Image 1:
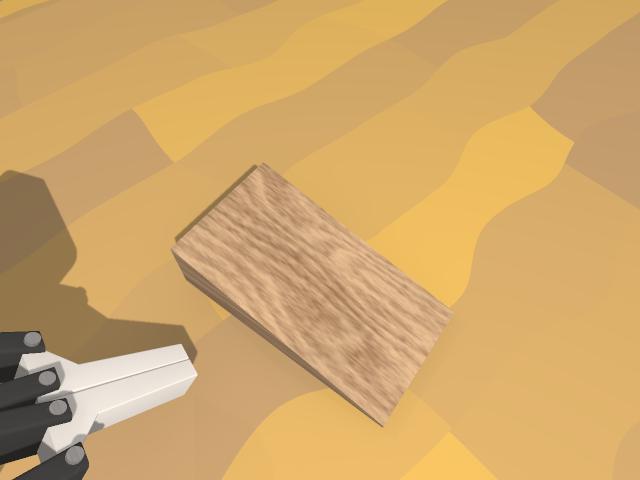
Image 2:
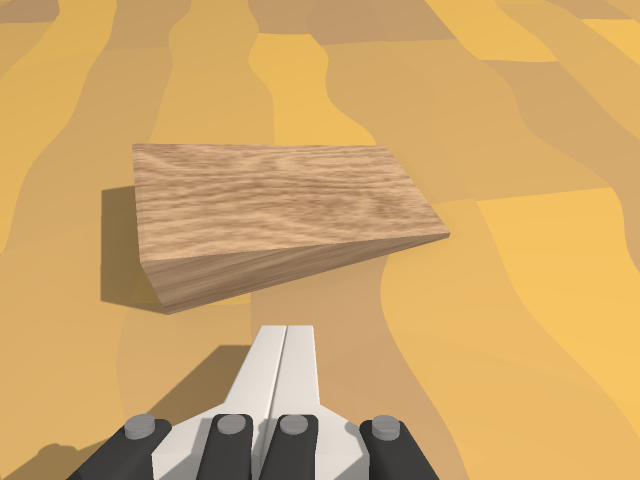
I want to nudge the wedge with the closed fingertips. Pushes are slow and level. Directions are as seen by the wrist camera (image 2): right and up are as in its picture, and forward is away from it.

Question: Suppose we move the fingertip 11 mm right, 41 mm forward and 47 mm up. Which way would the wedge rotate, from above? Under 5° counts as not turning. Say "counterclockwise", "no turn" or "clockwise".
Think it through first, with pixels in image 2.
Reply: The push goes from (287, 349) to (325, 198).
In image 2, it goes mostly up.
The center of mass is at (258, 209). Projected to the push's height, it's at (257, 203).
The push's line passes right of the center of mass.
Pushing up, right of the center of mass, turns it counterclockwise.
Answer: counterclockwise

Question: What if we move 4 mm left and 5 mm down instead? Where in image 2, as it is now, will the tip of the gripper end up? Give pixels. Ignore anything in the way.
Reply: (272, 367)

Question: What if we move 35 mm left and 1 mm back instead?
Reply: (161, 350)

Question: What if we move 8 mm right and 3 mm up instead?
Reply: (315, 338)
